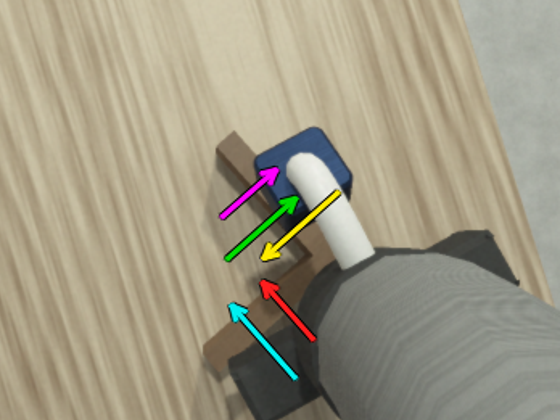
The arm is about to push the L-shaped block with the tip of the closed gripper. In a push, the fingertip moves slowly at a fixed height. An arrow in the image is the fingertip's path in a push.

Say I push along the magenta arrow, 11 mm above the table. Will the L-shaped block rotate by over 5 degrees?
Yes
